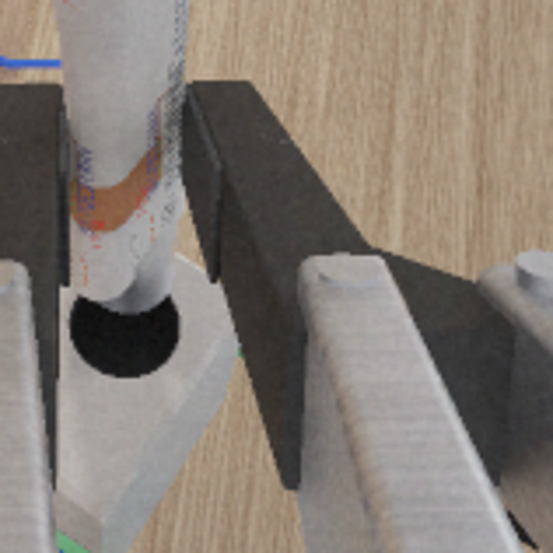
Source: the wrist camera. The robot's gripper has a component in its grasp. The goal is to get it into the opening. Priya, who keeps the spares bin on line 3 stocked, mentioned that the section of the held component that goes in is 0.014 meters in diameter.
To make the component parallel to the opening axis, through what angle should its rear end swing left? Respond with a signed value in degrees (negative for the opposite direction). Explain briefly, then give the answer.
Tip at (128, 273)
50 mm back along its center line: (127, 64)
If it were straight, that would be at (147, 65)
The difference has a component of 20.1 px left
At about 8.48 px/mm, that's 20.1 / 8.48 = 2.4 mm
Its rear end leans asin(2.4 / 50) = 3° that way, so its tip points right
So: -3
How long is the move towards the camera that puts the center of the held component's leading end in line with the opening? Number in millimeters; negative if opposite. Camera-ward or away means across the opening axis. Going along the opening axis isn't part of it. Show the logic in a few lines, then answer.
Tip at (128, 273), opening at (124, 324)
Gap along the axis ≈ 2.1 mm
Pushed straight in, it lands at (127, 280)
Its miss has a component of 43.9 px away from the camera
Scale that way ≈ 6.02 px/mm
Offset = 43.9 / 6.02 = 7.3 mm
So: 7.3
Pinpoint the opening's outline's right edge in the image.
(177, 329)
